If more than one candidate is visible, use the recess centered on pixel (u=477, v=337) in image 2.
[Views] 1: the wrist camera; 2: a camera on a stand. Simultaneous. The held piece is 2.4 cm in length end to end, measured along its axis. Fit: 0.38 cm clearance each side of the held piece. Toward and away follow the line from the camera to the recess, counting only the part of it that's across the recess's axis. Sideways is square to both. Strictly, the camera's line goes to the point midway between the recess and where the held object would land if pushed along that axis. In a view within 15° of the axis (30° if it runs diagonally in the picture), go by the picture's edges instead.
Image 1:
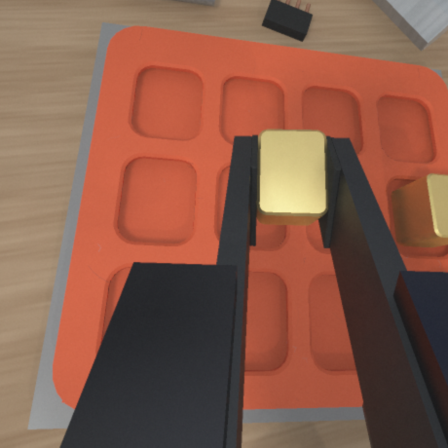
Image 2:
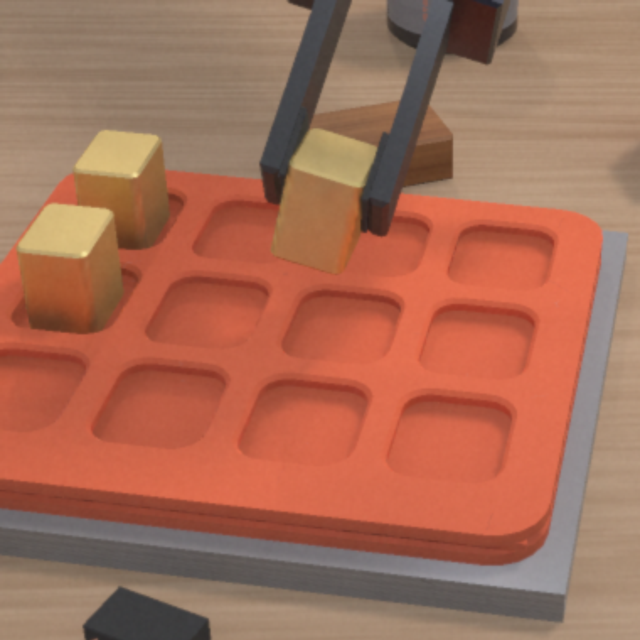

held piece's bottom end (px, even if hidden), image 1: [285, 188]
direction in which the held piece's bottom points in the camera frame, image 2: [-0.27, 0.80, 0.53]
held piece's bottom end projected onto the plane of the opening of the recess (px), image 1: [268, 204]
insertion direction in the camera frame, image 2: [-0.04, 0.80, 0.60]
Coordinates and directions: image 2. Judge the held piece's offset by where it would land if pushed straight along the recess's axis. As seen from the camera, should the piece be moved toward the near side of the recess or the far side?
near
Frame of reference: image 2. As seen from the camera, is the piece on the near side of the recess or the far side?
far
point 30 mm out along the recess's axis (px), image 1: [157, 170]
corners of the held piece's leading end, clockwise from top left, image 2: [293, 216], [357, 236], [338, 276], [271, 256]
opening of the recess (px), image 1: [158, 198]
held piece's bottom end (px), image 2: [315, 246]
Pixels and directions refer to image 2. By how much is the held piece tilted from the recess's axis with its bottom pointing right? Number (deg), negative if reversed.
-14
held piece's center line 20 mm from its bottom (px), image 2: [333, 169]
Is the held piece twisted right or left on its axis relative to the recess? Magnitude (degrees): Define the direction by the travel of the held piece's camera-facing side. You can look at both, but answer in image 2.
0 deg
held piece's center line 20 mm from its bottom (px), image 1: [291, 174]
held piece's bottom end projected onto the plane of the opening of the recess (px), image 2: [319, 321]
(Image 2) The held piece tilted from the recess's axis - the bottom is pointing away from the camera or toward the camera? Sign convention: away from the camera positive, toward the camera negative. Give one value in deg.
-2
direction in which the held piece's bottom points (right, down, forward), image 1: [0.04, 0.26, 0.96]
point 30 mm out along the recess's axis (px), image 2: [479, 227]
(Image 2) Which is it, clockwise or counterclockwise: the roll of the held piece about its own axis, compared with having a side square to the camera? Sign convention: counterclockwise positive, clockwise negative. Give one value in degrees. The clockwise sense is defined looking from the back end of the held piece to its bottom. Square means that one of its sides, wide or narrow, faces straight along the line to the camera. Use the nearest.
-7
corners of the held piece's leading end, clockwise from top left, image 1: [260, 156], [310, 157], [312, 223], [258, 222]
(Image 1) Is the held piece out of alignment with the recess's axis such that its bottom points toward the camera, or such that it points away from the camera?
away
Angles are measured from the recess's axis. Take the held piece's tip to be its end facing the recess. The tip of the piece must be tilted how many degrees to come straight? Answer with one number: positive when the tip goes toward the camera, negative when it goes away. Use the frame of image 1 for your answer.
+10°
